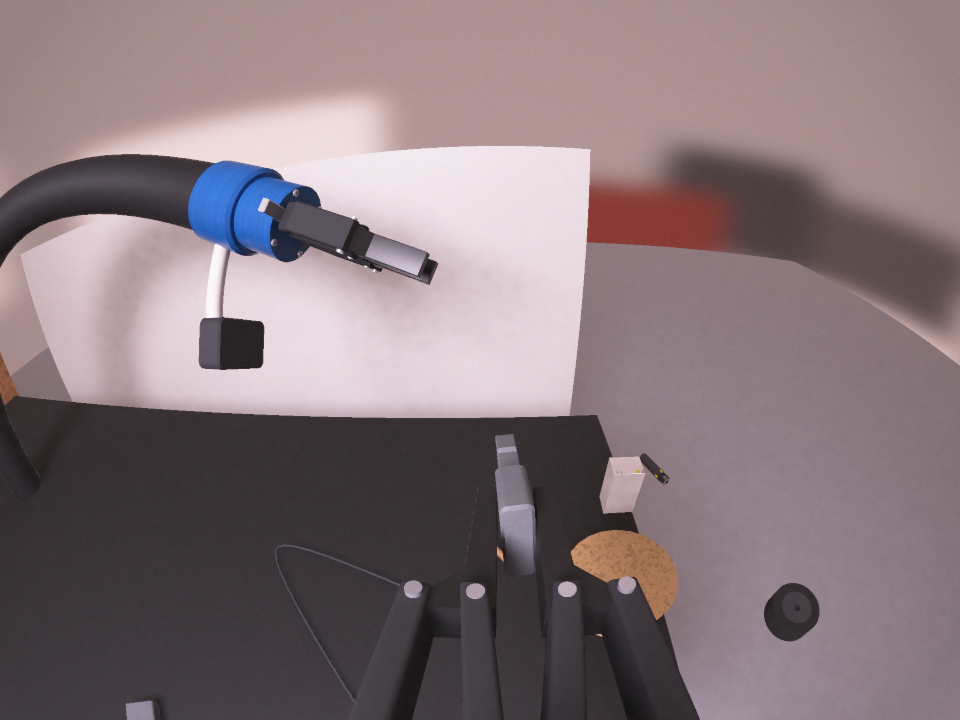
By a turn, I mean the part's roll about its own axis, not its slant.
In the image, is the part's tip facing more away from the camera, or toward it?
away
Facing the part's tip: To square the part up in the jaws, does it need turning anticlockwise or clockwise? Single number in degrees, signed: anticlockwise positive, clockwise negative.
4
